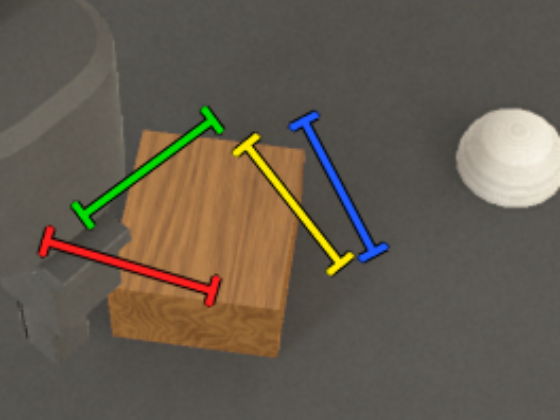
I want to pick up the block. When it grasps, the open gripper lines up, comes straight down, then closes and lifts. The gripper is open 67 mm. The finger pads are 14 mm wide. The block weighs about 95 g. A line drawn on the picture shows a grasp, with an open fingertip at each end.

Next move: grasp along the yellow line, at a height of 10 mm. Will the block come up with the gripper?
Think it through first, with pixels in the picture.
Open fingertips: [246, 144] and [340, 263]
Way in: clear.
The fingers overlap it by 26 mm from their tips.
They meet a corner or a slope.
That's too steep for friction to hold.
Answer: No.
